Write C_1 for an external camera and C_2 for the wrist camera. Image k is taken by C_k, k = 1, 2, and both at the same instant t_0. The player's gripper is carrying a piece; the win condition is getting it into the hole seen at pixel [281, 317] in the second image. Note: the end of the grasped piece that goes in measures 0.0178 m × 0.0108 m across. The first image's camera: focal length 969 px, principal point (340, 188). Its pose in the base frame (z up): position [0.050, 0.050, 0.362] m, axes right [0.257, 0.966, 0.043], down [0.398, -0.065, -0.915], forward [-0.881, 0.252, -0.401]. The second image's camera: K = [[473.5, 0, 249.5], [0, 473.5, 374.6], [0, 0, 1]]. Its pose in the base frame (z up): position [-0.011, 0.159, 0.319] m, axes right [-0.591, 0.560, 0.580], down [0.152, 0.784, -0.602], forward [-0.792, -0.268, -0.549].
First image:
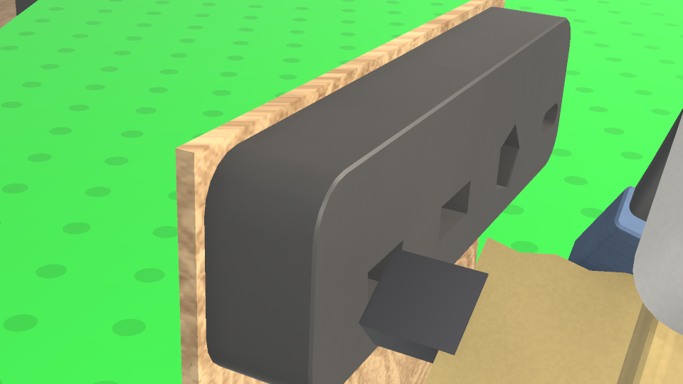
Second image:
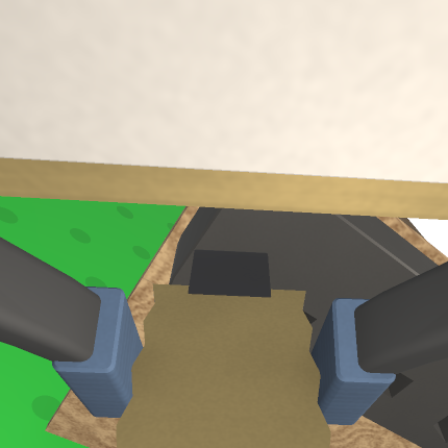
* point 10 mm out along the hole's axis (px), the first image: (425, 290)
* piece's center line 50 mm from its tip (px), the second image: (225, 417)
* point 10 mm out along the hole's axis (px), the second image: (283, 338)
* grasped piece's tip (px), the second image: (230, 269)
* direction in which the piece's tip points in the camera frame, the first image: [-0.88, -0.22, 0.41]
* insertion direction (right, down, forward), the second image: [-0.01, -0.68, 0.73]
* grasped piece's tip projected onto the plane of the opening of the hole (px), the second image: (231, 249)
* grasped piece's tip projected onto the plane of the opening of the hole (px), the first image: (334, 285)
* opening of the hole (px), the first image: (384, 278)
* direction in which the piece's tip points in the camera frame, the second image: [-0.01, -0.68, 0.73]
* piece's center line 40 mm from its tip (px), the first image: (582, 359)
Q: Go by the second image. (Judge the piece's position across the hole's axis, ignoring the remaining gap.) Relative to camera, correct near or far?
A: Far
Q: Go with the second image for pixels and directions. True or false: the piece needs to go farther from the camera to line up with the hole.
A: True
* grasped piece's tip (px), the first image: (381, 299)
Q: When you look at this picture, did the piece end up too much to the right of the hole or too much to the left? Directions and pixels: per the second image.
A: left
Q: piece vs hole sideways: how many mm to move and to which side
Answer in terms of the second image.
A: 13.3 mm, right
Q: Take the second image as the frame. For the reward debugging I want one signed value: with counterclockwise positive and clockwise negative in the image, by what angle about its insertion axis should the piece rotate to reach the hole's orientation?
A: -32°
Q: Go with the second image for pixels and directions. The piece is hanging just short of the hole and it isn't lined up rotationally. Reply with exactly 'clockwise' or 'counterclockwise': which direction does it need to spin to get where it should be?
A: clockwise
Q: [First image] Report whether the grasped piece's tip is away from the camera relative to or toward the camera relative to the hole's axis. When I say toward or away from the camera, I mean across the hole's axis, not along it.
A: toward
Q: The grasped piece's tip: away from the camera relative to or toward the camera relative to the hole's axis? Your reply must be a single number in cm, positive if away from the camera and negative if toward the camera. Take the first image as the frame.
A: -2.62
